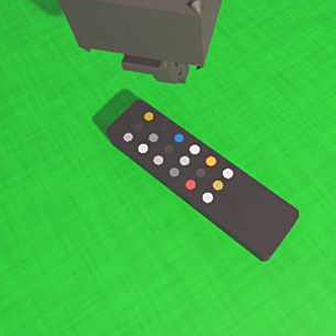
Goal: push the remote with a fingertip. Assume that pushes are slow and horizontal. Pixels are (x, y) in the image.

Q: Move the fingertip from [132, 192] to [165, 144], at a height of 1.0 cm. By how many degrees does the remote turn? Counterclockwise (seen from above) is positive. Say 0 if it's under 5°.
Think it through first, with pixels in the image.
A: In the image, it goes mostly up.
The center of mass is at [197, 174].
The push's line passes left of the center of mass.
Pushing up, left of the center of mass, turns it clockwise.
Answer: -22
